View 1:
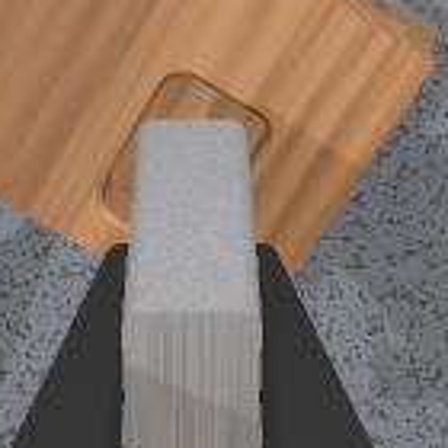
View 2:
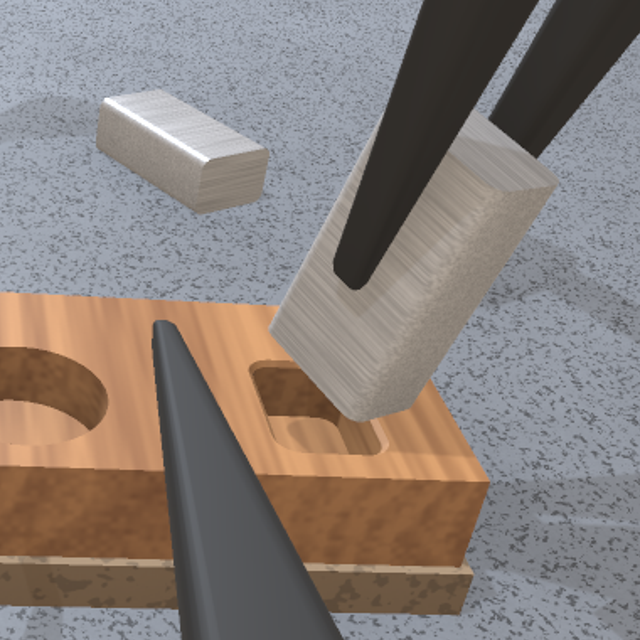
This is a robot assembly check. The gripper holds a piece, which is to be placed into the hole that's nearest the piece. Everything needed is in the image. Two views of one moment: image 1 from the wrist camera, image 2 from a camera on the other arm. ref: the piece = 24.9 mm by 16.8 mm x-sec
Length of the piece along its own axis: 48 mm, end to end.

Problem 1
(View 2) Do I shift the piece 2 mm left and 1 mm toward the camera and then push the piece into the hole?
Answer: No. Tilt the piece's tail end 13.3° left and 4.1° away from the camera, pivoting on its leading end. Roll it 29.4° clockwise, as seen from its tail end. Then make that move, and push it straight in.

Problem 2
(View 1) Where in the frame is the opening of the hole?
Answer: (182, 168)

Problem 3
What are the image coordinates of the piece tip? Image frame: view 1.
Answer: (191, 191)

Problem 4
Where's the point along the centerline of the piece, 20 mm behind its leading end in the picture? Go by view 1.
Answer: (191, 265)

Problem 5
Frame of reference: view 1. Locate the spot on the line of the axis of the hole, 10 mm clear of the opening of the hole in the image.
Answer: (176, 187)

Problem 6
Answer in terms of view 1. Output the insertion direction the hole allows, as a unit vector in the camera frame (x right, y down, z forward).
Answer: [0.09, -0.36, 0.93]

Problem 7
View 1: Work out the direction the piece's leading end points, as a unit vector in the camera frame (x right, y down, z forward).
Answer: [0.00, -0.56, 0.83]

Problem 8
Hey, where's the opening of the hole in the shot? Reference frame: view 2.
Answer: (316, 405)

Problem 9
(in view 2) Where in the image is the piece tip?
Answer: (339, 365)

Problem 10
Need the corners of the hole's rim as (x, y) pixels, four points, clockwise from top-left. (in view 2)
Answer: (250, 361), (346, 366), (388, 452), (282, 448)

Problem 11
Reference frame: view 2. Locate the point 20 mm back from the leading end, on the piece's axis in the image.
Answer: (391, 278)

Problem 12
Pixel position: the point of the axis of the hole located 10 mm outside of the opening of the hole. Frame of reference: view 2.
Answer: (328, 357)

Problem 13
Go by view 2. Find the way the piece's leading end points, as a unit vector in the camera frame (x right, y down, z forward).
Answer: [-0.29, 0.74, 0.61]

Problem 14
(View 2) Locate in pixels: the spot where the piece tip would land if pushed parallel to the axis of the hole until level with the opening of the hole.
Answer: (329, 405)

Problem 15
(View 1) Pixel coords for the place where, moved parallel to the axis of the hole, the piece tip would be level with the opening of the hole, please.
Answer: (196, 174)
